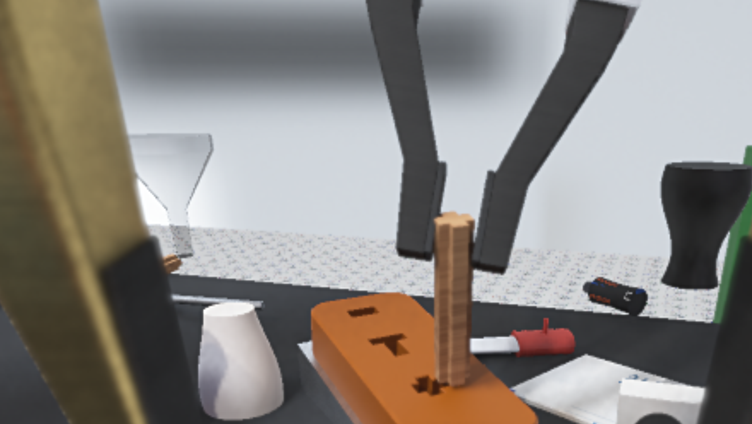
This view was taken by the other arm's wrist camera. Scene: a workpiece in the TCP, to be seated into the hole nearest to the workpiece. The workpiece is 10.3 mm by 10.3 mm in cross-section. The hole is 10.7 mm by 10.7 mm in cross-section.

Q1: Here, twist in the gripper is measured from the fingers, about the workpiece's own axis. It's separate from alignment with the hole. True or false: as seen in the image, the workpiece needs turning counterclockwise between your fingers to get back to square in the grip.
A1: False

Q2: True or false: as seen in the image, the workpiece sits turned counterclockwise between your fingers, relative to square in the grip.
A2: True

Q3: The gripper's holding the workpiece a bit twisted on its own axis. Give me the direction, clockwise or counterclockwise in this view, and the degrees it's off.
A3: Counterclockwise, 26°

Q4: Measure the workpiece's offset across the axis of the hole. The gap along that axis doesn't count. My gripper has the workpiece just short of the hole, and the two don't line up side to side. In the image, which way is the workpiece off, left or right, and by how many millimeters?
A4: Right, 6.9 mm

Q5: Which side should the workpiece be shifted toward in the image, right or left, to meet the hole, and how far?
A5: Left, 6.9 mm

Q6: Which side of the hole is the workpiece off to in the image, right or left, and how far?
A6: Right, 6.9 mm

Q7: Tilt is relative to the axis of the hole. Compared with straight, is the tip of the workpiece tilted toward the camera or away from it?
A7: The tip is tilted 3° away from the camera.

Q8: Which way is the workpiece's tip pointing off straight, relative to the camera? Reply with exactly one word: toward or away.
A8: away

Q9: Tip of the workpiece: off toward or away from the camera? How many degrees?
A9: Away, 3°

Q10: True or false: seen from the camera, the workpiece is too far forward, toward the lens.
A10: False

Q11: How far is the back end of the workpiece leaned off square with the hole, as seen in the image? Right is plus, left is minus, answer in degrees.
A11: -5°

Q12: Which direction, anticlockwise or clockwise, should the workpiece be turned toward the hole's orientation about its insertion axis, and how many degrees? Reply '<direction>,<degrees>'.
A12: anticlockwise,9

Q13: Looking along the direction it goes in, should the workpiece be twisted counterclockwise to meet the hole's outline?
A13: Yes.

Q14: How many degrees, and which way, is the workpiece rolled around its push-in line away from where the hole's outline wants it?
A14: 9° clockwise.
